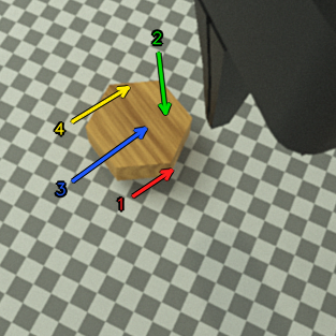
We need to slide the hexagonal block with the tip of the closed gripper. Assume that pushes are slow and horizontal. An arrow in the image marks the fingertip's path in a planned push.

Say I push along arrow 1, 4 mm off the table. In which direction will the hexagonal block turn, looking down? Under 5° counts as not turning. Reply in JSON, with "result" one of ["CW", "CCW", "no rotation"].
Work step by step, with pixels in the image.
The push goes from (133, 196) to (171, 170).
In the image, it goes mostly right.
The center of mass is at (139, 130). Projected to the push's height, it's at (139, 135).
The push's line passes below the center of mass.
Pushing right, below the center of mass, turns it counterclockwise.
Answer: {"result": "CCW"}
